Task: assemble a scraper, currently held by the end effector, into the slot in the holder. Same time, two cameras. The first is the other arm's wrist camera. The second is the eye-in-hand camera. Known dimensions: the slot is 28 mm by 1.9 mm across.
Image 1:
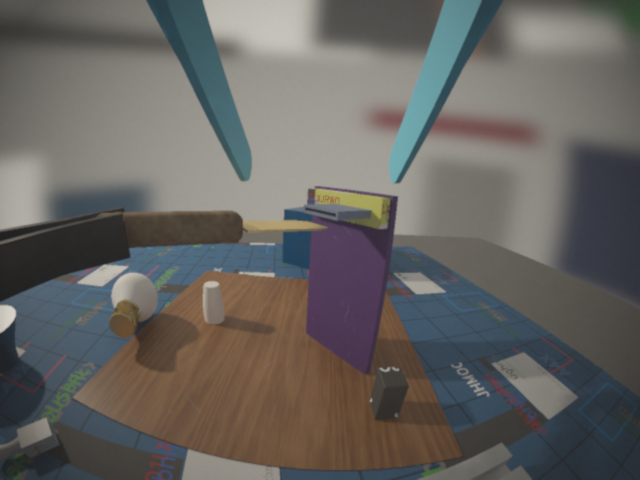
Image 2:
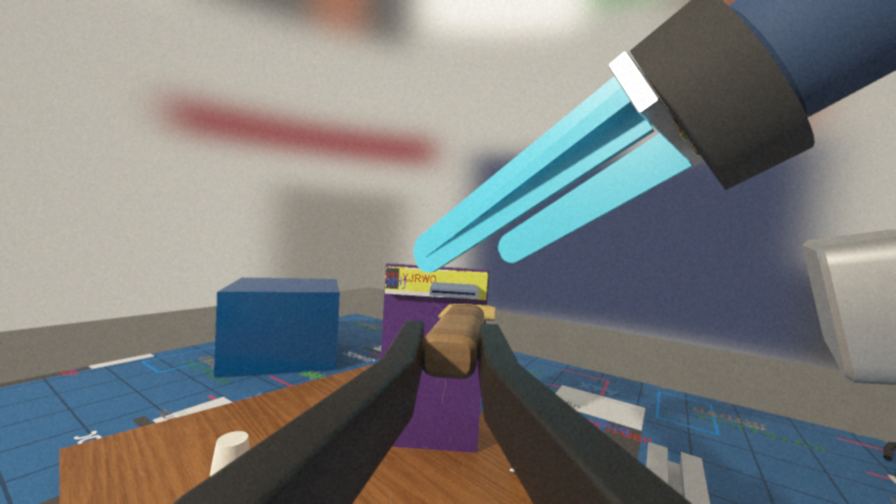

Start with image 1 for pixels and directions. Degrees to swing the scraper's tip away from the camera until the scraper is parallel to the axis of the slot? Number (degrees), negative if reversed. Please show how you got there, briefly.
If it were straight, the scraper would be seen about 50° from end-on
It's seen about 57° from end-on
Its tail end leans 57 - 50 = 7° farther from the camera, so its tip points closer to the camera
Answer: 7

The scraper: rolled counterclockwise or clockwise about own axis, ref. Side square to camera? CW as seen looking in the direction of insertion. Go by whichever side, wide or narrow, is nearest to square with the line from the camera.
clockwise

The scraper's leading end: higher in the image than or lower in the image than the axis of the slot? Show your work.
Tip at (318, 224), slot at (319, 212)
Gap along the axis ≈ 10.5 mm
Pushed straight in, it lands at (332, 223)
Its miss has a component of 12.5 px down in the image
Scale that way ≈ 1.72 px/mm
Offset = 12.5 / 1.72 = 7.3 mm
Answer: lower

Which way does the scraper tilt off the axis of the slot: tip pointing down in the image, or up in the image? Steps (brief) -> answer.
Tip at (318, 224)
50 mm back along its center line: (226, 226)
If it were straight, that would be at (230, 233)
The difference has a component of 6.9 px up in the image
At about 2.24 px/mm, that's 6.9 / 2.24 = 3.1 mm
Its tail end leans asin(3.1 / 50) = 4° that way, so its tip points down in the image
Answer: down

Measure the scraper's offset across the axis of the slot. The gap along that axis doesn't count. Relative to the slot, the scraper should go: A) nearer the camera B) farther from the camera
B

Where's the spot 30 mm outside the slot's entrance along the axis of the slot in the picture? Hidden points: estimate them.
(276, 214)

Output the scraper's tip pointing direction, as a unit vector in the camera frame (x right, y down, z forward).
[0.83, -0.04, 0.56]

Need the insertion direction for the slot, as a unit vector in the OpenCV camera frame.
[0.76, -0.10, 0.64]

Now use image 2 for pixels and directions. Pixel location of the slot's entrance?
(453, 293)

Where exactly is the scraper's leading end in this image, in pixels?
(472, 305)

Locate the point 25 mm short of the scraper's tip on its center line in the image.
(469, 311)

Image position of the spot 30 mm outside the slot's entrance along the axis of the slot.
(453, 301)

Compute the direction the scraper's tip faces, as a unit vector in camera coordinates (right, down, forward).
[0.14, 0.00, 0.99]

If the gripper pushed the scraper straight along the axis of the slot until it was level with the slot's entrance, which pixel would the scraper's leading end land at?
(471, 302)
